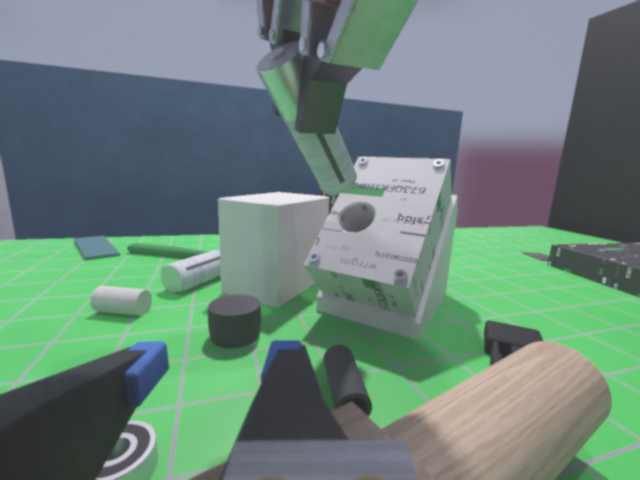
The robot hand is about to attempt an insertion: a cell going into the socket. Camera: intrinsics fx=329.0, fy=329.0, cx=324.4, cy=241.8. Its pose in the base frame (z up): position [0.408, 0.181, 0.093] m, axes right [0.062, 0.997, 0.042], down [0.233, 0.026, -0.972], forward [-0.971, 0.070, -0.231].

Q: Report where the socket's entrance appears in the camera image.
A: (356, 216)
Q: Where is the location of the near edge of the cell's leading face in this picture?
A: (343, 192)
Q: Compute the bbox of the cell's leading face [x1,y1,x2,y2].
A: [321, 168, 357, 195]
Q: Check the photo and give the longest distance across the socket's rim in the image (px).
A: 37
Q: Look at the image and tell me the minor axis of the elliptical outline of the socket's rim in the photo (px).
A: 26
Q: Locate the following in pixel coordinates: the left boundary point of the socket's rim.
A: (339, 223)
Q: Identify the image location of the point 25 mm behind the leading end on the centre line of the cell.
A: (321, 145)
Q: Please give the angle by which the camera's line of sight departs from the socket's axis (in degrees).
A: 43.6
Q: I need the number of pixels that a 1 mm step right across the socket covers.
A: 1.7
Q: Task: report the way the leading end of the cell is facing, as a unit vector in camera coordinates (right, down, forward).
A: [0.38, 0.58, 0.72]
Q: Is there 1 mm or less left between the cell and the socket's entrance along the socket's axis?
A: no
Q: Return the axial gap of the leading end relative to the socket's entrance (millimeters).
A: 25
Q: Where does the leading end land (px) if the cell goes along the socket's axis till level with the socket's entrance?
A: (350, 211)
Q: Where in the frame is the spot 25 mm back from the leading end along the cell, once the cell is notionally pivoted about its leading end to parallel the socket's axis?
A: (325, 144)
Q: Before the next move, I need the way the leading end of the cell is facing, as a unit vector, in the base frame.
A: [-0.54, 0.44, -0.72]
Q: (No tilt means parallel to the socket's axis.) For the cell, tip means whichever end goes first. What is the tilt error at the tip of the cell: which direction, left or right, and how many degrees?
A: Right, 3.9°
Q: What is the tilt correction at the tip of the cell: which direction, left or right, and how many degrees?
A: Left, 3.9°
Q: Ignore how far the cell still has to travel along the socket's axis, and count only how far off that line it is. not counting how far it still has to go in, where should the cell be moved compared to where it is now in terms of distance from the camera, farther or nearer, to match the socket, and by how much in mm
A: nearer, 6 mm
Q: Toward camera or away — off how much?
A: 6 mm away from the camera.
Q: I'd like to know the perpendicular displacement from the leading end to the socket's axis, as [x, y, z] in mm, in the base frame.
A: [5.0, 2.8, -2.5]
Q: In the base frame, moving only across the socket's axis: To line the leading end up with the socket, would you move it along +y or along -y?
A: +y
